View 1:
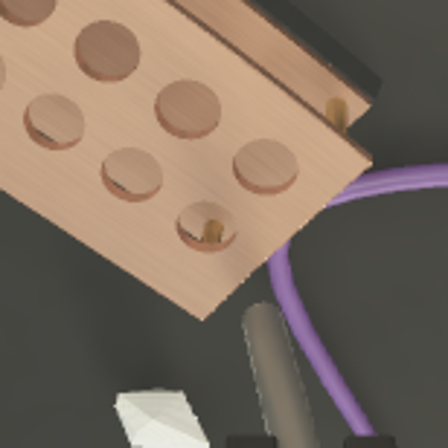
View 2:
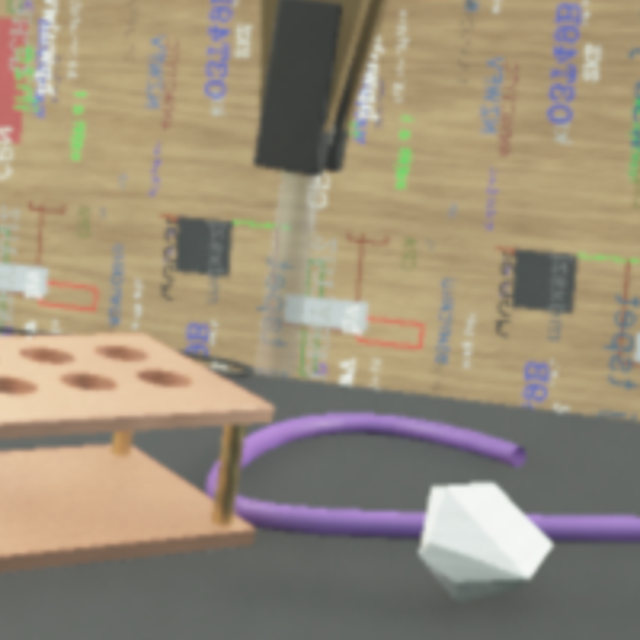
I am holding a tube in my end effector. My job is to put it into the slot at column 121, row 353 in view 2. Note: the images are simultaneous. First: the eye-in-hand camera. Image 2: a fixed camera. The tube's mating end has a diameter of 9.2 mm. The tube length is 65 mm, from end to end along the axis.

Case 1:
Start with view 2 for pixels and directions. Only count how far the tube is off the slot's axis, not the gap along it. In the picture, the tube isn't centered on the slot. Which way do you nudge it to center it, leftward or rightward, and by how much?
Leftward, 36 mm
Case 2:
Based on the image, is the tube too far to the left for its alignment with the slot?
No
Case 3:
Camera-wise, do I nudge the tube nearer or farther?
farther
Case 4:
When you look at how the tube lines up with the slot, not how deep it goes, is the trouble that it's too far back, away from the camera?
No
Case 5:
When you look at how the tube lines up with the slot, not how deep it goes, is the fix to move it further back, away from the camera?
Yes
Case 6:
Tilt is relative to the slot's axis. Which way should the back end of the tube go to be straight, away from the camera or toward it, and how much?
Toward the camera, 14 degrees.
